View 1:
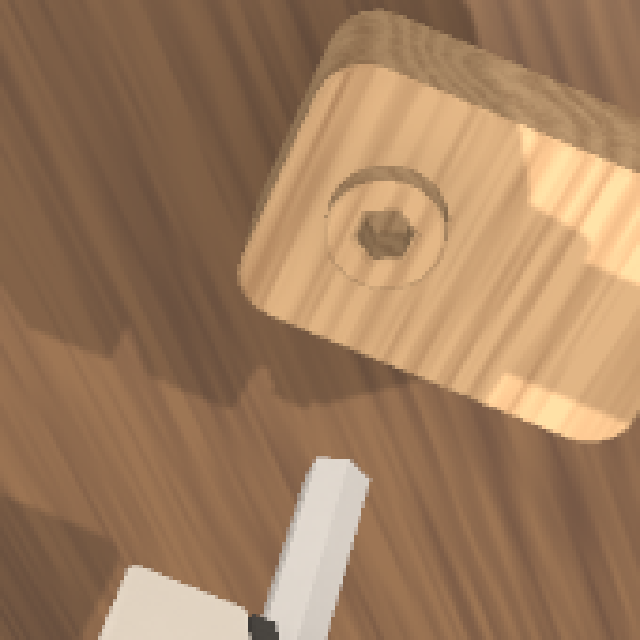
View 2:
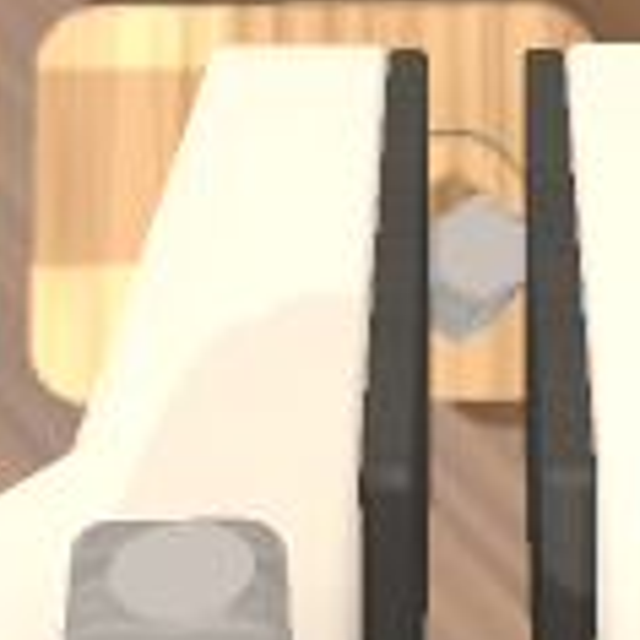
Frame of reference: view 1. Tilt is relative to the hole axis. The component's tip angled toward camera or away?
toward

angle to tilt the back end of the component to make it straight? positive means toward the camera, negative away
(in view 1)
+11°

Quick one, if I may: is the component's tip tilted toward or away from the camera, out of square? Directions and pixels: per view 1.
Toward

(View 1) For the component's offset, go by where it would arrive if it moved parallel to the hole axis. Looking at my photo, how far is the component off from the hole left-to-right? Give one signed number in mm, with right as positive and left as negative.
-0.7 mm

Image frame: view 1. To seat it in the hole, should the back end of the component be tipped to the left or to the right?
right

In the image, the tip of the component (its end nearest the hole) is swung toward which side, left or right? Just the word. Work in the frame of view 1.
right
